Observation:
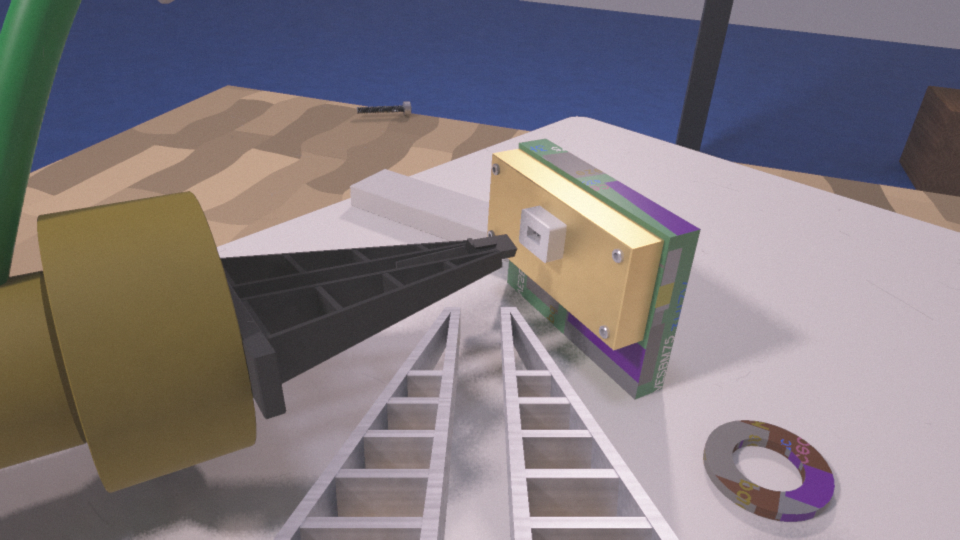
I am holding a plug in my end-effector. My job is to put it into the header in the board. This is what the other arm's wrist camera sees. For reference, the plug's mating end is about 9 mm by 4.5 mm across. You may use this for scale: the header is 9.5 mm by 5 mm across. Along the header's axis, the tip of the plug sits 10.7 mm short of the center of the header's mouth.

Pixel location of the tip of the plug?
(511, 245)
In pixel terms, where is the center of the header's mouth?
(533, 235)
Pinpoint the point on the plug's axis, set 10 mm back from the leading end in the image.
(490, 248)
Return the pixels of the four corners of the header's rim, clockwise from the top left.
(527, 225), (540, 235), (539, 246), (526, 236)
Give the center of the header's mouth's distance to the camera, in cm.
28.2 cm
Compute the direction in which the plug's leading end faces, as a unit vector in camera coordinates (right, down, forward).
[0.86, -0.16, 0.49]
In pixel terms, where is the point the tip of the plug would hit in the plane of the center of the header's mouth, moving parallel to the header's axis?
(533, 239)
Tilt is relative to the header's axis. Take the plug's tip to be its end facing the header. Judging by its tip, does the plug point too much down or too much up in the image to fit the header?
down
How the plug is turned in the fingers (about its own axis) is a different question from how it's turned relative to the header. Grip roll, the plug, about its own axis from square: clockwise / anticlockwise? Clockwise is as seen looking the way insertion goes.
clockwise
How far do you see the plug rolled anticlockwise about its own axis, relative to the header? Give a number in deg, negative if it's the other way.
-15
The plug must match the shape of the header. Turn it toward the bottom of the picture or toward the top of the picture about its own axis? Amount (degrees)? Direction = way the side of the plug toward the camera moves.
up, 15°
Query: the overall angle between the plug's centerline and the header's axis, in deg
4°
